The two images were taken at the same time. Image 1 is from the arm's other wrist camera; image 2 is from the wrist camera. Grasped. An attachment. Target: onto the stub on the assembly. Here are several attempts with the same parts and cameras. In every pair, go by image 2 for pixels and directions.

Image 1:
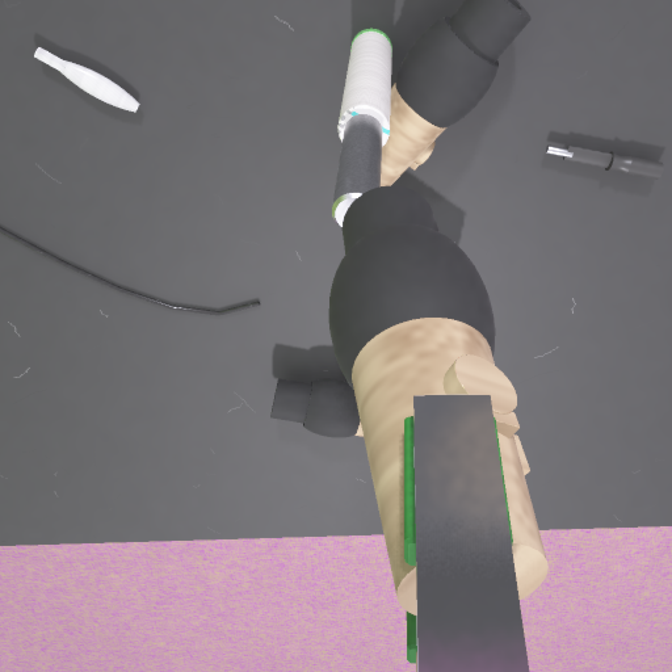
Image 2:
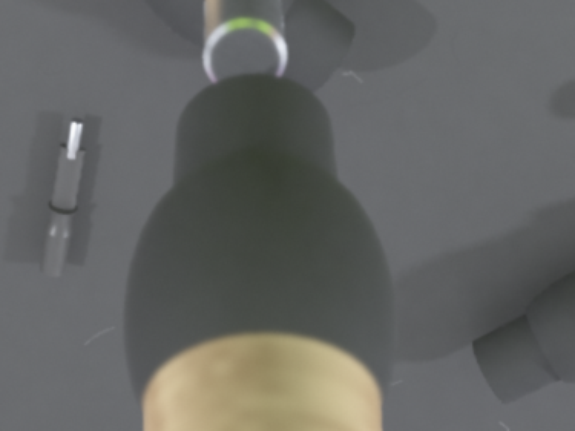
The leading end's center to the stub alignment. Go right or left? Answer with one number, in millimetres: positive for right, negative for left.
-0.9

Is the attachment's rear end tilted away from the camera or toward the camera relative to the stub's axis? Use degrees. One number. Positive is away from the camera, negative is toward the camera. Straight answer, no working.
8

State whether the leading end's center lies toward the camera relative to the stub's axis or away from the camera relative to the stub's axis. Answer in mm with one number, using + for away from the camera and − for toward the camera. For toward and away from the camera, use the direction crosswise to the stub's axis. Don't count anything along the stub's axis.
9.6
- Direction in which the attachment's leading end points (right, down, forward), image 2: [0.02, -0.74, 0.67]
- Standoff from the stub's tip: 8.0 mm

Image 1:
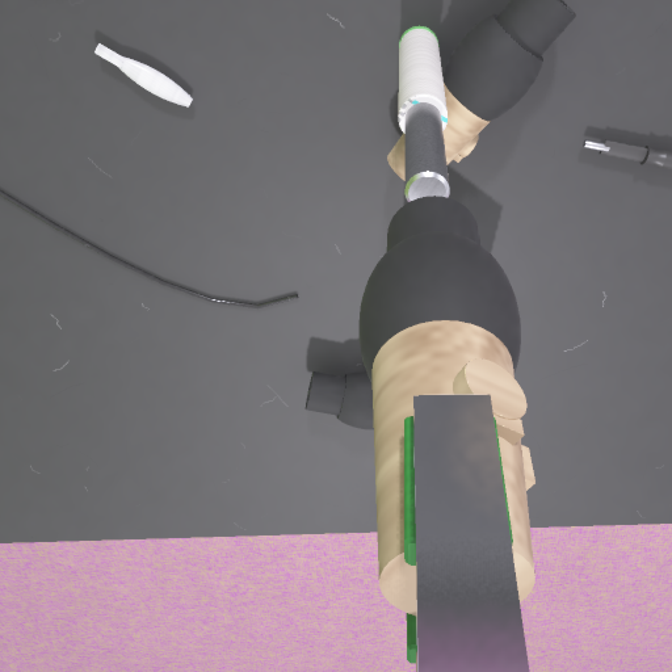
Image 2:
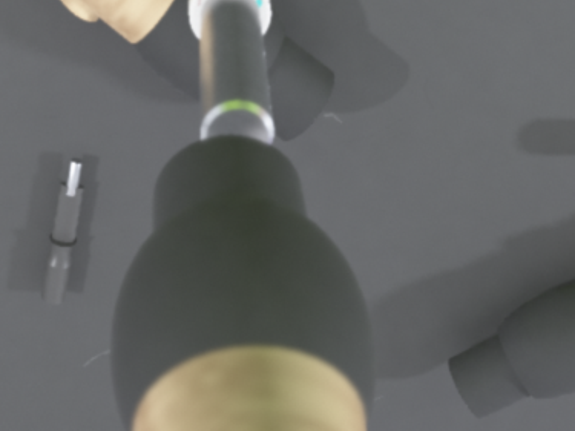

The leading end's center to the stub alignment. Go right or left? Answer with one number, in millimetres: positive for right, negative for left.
2.2

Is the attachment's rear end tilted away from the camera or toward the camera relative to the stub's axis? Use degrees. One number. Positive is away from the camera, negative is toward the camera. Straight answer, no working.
0

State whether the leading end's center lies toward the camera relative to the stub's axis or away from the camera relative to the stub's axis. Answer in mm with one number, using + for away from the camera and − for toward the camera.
0.8
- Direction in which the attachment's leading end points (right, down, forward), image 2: [-0.03, -0.64, 0.77]
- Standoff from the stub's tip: 19.6 mm

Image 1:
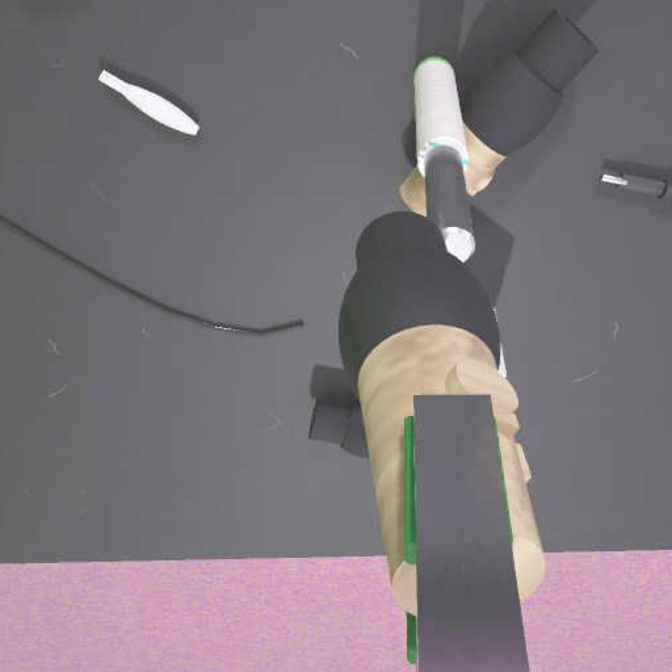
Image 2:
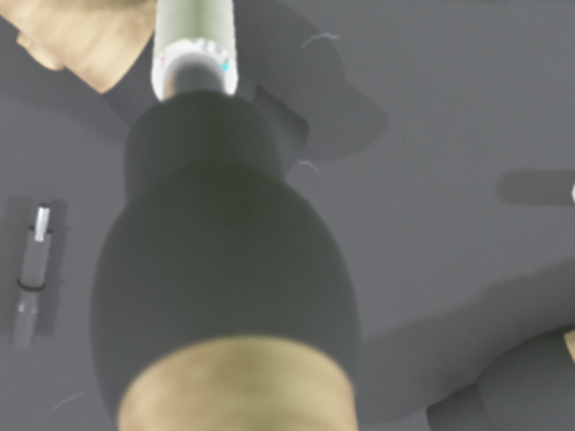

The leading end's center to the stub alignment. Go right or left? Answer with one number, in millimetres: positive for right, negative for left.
-1.1

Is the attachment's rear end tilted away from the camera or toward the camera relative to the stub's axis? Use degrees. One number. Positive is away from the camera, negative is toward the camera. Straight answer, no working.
6

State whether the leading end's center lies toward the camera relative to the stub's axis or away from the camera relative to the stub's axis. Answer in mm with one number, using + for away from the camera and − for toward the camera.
-14.6
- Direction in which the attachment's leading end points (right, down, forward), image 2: [-0.08, -0.71, 0.69]
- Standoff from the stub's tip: 2.4 mm

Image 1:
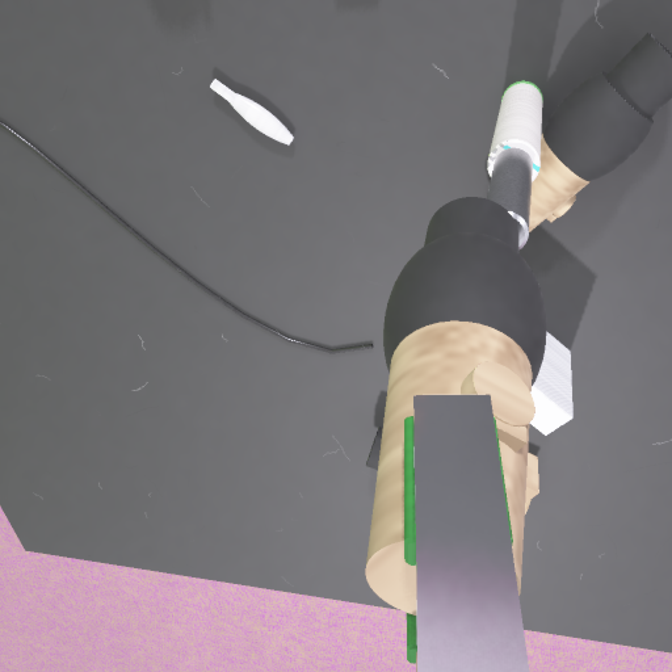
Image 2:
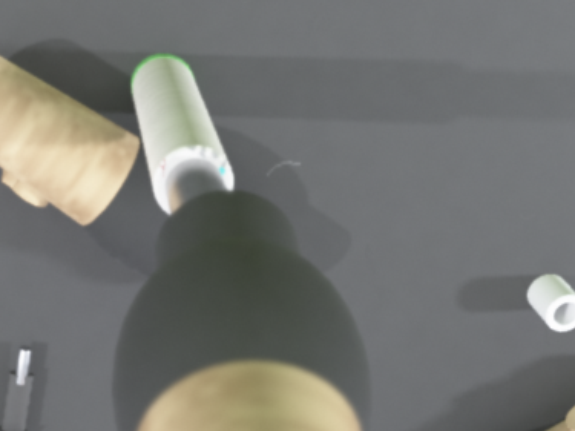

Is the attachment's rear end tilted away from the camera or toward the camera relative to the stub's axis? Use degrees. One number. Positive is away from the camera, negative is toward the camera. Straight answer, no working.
2

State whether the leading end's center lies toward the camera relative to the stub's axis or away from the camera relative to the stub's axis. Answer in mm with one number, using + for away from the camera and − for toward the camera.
-8.3
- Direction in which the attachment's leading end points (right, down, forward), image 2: [-0.03, -0.53, 0.85]
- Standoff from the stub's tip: 2.1 mm
